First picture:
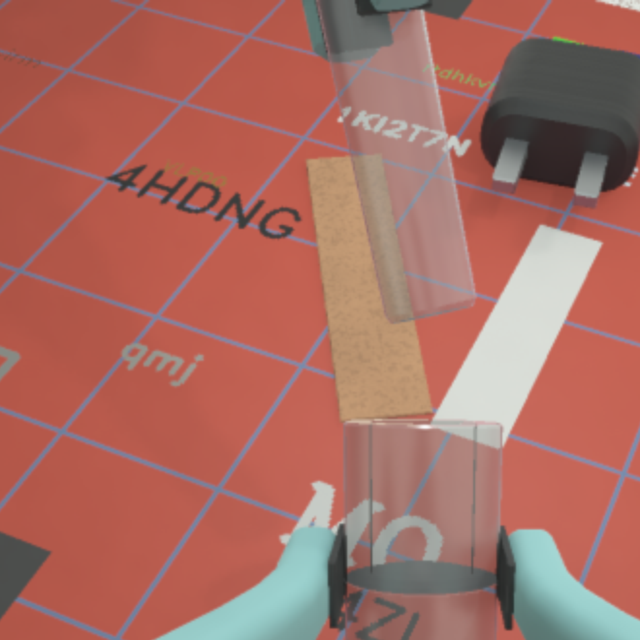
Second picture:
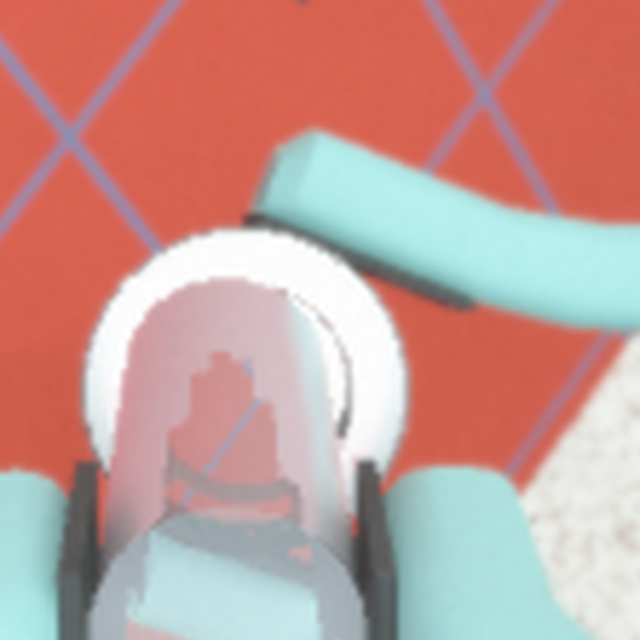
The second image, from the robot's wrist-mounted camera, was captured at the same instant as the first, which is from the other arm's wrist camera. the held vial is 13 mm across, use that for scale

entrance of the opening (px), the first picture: (423, 422)
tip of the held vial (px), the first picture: (432, 314)
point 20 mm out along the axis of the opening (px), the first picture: (424, 274)
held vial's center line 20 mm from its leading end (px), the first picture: (401, 161)
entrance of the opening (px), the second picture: (245, 393)
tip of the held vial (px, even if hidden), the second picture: (225, 373)
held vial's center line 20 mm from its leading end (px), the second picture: (226, 465)
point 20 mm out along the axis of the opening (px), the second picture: (244, 402)
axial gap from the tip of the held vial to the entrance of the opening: 15 mm
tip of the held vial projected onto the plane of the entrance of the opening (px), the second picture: (227, 369)
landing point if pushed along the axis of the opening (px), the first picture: (430, 421)
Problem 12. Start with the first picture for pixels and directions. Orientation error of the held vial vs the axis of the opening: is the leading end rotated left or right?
right
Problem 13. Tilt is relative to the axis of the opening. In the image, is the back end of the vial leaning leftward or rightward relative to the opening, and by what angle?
Leftward, 13°
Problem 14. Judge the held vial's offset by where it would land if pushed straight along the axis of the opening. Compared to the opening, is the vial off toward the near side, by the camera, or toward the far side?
Toward the far side, 2 mm.
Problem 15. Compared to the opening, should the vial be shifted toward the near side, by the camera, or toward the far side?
Toward the near side, 2 mm.
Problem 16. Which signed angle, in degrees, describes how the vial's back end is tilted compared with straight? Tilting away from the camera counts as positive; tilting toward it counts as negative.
-6°
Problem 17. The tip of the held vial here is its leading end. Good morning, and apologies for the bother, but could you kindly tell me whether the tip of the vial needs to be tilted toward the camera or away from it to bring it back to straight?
Toward
